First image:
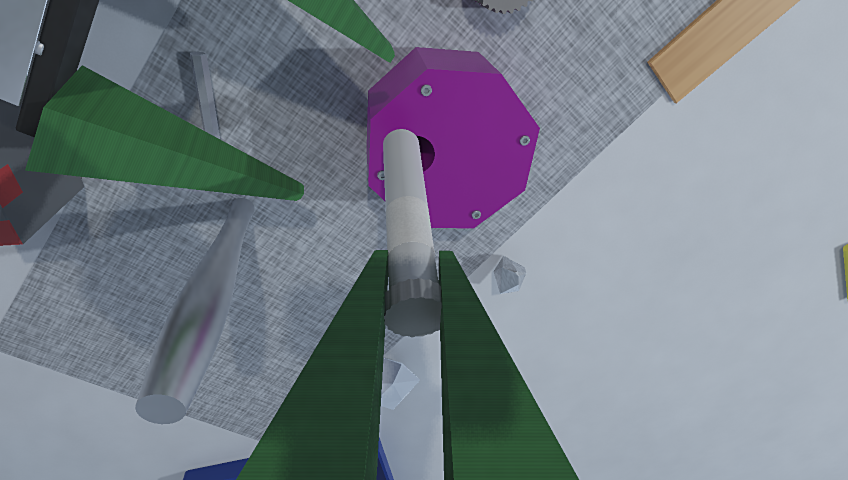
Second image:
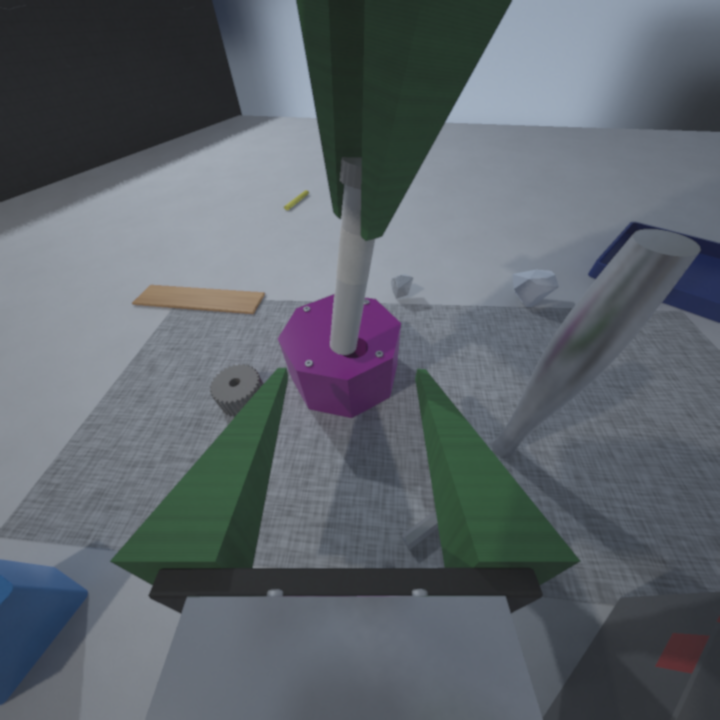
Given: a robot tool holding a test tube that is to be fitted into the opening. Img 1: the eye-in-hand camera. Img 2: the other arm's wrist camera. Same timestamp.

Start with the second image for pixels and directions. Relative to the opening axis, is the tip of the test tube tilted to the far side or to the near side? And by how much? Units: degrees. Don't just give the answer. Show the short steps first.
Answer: If it were straight, the test tube would be seen about 44° from end-on
It's seen about 48° from end-on
Its rear end leans 48 - 44 = 4° to the far side, so its tip points to the near side
So: near side, 4 degrees

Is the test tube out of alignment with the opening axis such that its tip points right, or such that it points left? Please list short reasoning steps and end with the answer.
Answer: Tip at [342, 346]
50 mm back along its center line: [354, 262]
If it were straight, that would be at [333, 266]
The difference has a component of 21.0 px right
At about 2.31 px/mm, that's 21.0 / 2.31 = 9.1 mm
Its rear end leans asin(9.1 / 50) = 10° that way, so its tip points left
So: left

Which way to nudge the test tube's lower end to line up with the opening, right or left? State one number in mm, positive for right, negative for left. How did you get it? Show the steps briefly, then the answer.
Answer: Tip at [342, 346], opening at [353, 347]
Gap along the axis ≈ 13.8 mm
Pushed straight in, it lands at [344, 362]
Its miss has a component of 10.1 px left
Scale that way ≈ 1.65 px/mm
Offset = 10.1 / 1.65 = 6.1 mm
So: 6.1

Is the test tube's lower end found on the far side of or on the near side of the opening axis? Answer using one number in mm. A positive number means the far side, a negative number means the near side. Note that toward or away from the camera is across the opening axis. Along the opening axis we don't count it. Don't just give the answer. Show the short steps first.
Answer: The second image: tip at [342, 346], opening at [353, 347]
The first image: tip at [400, 143], opening at [414, 155]
Let g be the gap along the axis, d the offset away from the second image's camera, and s the offset to the right in the second image
s ≈ -6.1 mm
In the second image it looks 0.8 mm out along the axis: 0.69 g + 0.73 d + 0.02 s = 0.8
In the first image it looks -4.1 mm across the axis (right is positive): 0.71 d - 0.7 s = -4.1
Solving: g = 13.8 mm, d = -11.8 mm
So: -11.8
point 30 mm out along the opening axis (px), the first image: [422, 185]
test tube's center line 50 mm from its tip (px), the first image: [408, 226]
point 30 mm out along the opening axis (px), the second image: [350, 309]
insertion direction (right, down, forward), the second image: [0.04, 0.65, 0.76]
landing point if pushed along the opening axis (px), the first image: [398, 131]
